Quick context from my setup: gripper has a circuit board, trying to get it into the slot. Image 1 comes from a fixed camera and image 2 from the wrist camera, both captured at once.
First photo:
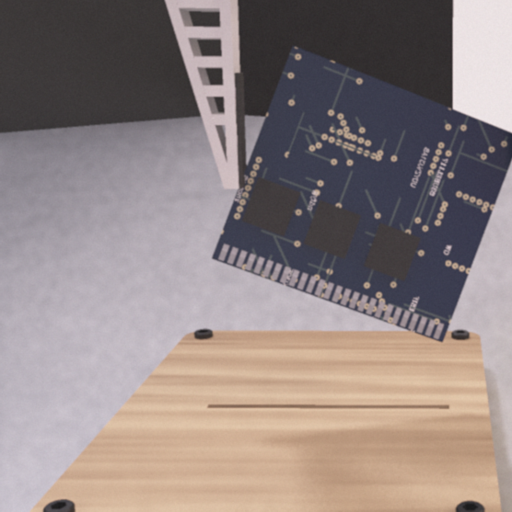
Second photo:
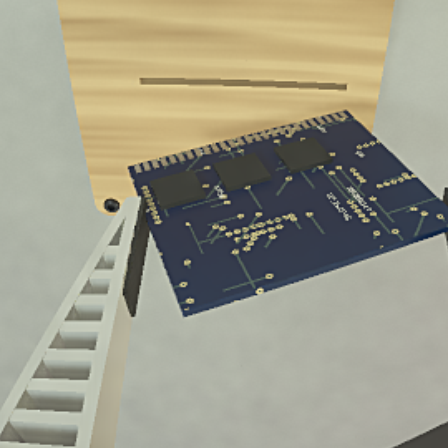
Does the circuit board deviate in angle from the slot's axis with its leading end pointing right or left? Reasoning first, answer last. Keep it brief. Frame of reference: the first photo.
Leading end at (328, 301)
30 mm back along its center line: (377, 174)
If it were straight, that would be at (325, 166)
The difference has a component of 52.2 px right
At about 4.63 px/mm, that's 52.2 / 4.63 = 11.3 mm
Its back end leans asin(11.3 / 30) = 22° that way, so its leading end points left
Answer: left
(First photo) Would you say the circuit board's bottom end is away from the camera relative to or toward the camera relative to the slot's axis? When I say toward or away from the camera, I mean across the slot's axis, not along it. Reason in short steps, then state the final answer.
The first photo: leading end at (328, 301), slot at (328, 406)
The second photo: leading end at (241, 139), slot at (243, 83)
Let g be the gap along the axis, d the offset away from the first photo's camera, and s the offset to the right in the first photo
s ≈ 0.7 mm
In the first photo it looks 22.9 mm out along the axis: 0.92 g + 0.39 d = 22.9
In the second photo it looks 12.9 mm out along the axis: 0.58 g - 0.8 d - 0.14 s = 12.9
Solving: g = 24.3 mm, d = 1.4 mm
Answer: away
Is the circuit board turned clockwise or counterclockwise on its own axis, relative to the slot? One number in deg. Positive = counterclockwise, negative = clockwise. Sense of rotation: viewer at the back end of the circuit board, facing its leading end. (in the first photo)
5
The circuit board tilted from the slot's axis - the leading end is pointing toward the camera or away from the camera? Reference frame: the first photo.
toward
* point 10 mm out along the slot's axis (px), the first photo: (327, 364)
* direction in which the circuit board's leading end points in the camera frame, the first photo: [-0.35, 0.94, -0.01]
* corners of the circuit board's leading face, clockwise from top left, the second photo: (130, 165), (343, 110), (343, 115), (131, 171)
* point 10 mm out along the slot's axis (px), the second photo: (241, 106)
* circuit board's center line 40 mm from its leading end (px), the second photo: (310, 237)
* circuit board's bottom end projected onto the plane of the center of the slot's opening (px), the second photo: (244, 78)
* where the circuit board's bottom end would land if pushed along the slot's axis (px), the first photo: (331, 403)
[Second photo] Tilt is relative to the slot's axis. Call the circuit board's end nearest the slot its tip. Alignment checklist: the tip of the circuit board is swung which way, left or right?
left
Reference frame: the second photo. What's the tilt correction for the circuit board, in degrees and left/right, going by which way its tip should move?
20° right
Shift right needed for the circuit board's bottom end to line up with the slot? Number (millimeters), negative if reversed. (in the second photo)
-0.4
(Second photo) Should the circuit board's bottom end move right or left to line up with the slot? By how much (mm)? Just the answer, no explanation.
left, 0.4 mm
